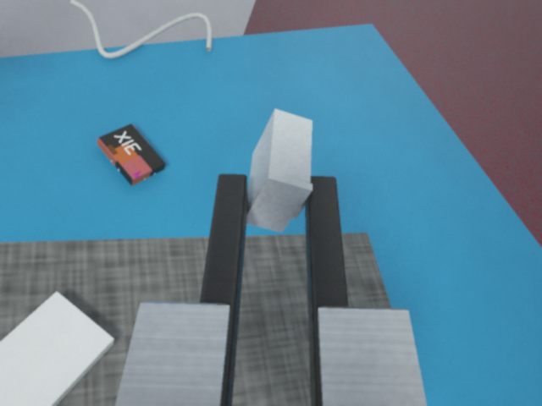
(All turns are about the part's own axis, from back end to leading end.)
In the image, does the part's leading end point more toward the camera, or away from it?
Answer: away
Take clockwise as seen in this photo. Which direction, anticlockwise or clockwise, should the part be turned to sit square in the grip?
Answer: anticlockwise
